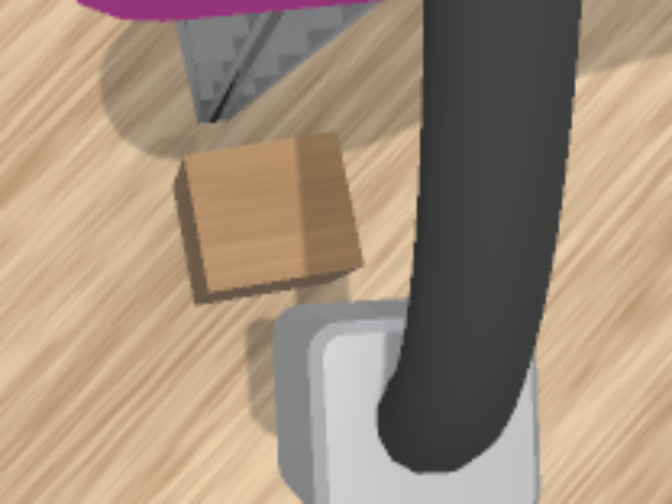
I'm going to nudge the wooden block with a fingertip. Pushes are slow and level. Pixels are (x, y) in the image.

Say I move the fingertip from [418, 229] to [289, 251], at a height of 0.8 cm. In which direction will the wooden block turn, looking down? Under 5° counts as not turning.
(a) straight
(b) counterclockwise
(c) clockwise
c
